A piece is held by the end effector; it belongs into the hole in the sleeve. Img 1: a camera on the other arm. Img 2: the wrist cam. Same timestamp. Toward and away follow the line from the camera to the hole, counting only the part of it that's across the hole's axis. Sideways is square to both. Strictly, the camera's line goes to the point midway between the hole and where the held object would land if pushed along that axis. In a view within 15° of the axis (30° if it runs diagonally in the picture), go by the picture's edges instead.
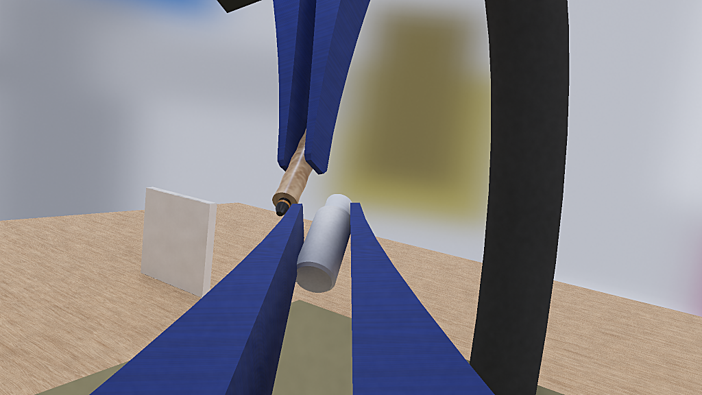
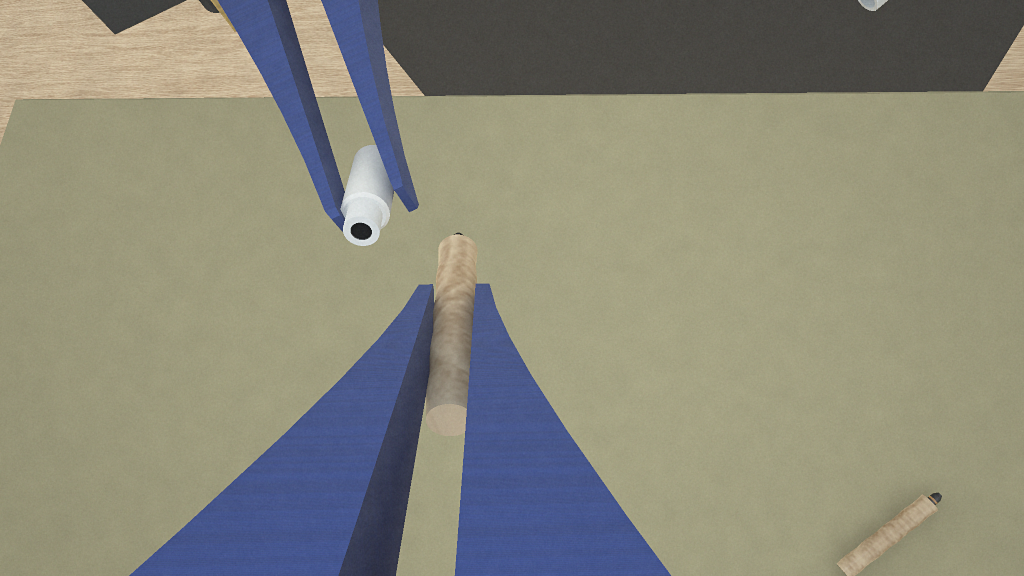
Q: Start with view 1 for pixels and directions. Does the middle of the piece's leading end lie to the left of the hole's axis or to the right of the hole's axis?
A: left
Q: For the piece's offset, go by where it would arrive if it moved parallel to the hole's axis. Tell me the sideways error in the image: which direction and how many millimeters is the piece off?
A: Left, 15.0 mm
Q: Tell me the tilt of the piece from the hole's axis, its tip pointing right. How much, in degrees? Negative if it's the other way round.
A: 1
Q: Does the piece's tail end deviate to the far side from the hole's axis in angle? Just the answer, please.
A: no
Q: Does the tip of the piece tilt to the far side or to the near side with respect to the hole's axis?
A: far side
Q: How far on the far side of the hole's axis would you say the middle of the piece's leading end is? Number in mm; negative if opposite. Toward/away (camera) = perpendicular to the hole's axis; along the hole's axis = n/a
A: 14.2
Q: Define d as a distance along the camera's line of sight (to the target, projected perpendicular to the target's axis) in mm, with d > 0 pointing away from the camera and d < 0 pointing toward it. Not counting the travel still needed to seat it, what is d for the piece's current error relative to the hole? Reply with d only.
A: 14.2
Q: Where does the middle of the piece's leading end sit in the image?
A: (279, 213)
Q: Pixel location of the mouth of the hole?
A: (339, 204)
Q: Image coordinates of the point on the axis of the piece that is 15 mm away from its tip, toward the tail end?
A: (293, 182)
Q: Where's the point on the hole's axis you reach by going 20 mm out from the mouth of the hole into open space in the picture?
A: (353, 164)
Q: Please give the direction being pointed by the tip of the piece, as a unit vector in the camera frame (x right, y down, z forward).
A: [-0.19, 0.65, -0.74]
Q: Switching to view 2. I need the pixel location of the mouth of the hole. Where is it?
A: (361, 231)
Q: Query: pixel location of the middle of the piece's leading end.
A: (458, 236)
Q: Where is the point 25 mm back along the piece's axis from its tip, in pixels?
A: (454, 312)
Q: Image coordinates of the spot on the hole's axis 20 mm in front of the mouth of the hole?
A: (347, 292)
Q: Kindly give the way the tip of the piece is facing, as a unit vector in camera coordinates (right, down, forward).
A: [-0.03, -0.61, 0.79]
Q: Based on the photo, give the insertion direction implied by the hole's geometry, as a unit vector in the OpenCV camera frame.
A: [-0.03, -0.64, 0.76]
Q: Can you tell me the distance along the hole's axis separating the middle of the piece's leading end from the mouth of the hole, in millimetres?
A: 1.5
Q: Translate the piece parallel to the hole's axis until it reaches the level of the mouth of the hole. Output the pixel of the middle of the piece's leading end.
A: (458, 232)
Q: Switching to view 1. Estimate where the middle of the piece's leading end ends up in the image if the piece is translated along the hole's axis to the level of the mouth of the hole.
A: (278, 217)
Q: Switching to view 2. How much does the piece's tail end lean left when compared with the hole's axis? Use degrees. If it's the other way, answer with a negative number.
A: 0
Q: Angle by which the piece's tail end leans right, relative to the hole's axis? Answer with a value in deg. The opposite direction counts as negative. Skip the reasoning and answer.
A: 0
